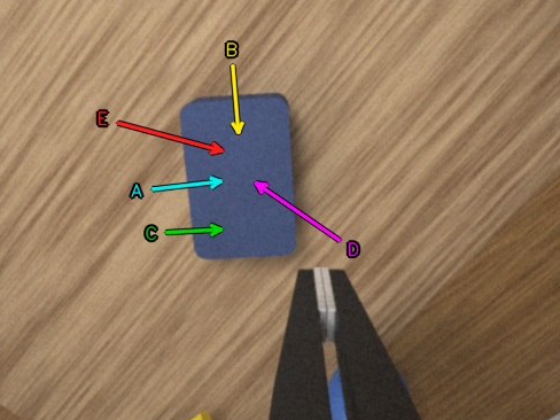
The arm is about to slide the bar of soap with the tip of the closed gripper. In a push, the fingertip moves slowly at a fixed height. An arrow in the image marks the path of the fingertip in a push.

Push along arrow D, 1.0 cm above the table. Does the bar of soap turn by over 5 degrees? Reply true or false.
true
